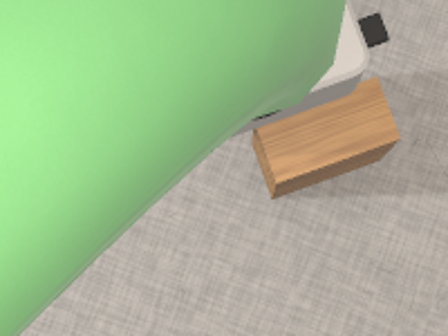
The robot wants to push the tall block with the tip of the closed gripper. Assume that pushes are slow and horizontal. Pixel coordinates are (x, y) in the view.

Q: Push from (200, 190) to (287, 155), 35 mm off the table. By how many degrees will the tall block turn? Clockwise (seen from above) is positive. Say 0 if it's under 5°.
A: 0

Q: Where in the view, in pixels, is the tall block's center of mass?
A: (321, 141)

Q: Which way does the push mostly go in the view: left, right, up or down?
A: right
